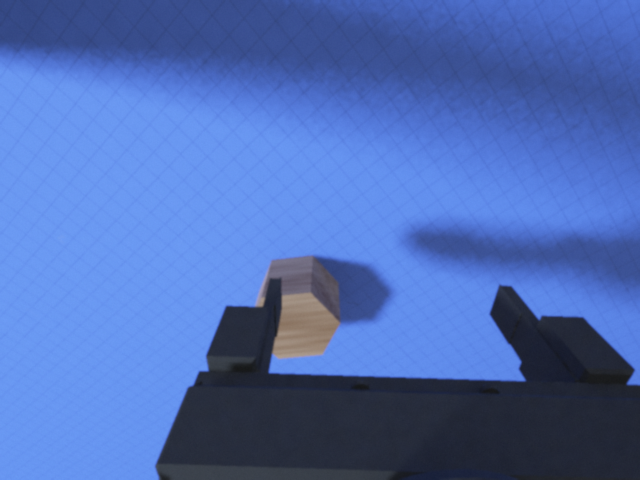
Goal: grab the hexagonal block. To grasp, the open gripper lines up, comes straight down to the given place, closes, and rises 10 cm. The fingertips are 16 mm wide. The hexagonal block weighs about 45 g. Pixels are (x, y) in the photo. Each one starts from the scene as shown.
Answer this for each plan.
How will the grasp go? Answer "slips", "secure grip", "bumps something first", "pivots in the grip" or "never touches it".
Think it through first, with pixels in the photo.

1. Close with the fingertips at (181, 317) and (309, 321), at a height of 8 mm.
Way in: a finger hits the hexagonal block at (308, 356).
Answer: bumps something first

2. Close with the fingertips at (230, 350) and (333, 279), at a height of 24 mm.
Way in: clear.
The fingers overlap it by 16 mm from their tips.
Width at the pads: 46 mm
Once gripped, the pads press on it head-on.
Weight: about 45 g
Center of mass: (296, 305), 2 mm horizontally from the middle of where it's gripped
The pads can hold that.
Answer: secure grip

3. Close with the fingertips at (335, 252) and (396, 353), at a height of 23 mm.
Way in: clear.
Between the pads: nothing. They close 7 mm to the side of it.
Answer: never touches it

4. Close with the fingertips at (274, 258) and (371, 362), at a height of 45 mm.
Way in: clear.
Between the pads: nothing. They close 6 mm short of it.
Answer: never touches it
